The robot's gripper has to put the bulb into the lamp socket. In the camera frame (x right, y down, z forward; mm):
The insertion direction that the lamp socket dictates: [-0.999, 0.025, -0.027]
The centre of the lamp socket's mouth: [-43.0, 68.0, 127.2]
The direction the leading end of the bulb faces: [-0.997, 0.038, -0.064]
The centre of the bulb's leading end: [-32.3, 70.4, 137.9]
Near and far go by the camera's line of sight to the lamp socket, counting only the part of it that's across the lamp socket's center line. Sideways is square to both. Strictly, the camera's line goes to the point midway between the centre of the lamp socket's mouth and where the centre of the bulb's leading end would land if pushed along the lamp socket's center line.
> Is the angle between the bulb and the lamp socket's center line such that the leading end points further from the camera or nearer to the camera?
Nearer

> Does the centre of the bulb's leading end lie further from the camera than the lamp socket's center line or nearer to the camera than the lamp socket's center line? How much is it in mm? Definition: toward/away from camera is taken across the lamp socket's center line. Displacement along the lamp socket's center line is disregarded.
10.5 mm further

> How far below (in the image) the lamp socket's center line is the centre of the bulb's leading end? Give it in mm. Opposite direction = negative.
-2.3

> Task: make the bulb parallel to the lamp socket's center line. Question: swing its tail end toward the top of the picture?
No
